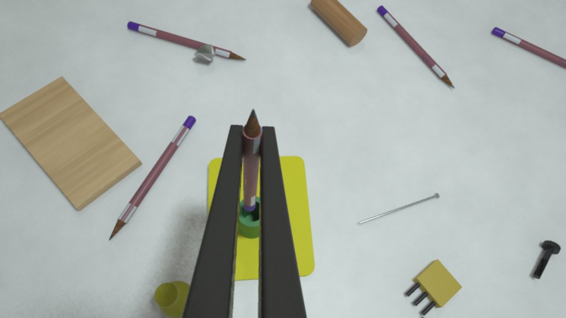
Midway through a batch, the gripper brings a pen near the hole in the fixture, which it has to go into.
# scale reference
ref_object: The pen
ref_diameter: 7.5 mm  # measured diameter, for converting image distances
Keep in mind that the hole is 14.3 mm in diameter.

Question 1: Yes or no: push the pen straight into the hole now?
Yes. It's lined up and straight, so push it straight in.
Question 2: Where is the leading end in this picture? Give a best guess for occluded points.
[249, 206]
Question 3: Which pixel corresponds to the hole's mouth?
[252, 211]
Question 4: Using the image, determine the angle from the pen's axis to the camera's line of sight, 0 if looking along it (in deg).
16.8°
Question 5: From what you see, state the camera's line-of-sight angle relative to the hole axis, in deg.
16.1°
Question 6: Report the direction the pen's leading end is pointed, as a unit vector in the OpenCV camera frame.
[-0.10, 0.41, 0.91]
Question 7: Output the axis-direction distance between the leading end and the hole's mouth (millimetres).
14.6 mm
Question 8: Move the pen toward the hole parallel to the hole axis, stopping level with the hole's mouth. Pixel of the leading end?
[249, 212]
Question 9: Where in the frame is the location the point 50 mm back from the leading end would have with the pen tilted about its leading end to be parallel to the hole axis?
[250, 176]
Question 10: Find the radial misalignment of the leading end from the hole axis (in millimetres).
2.4 mm
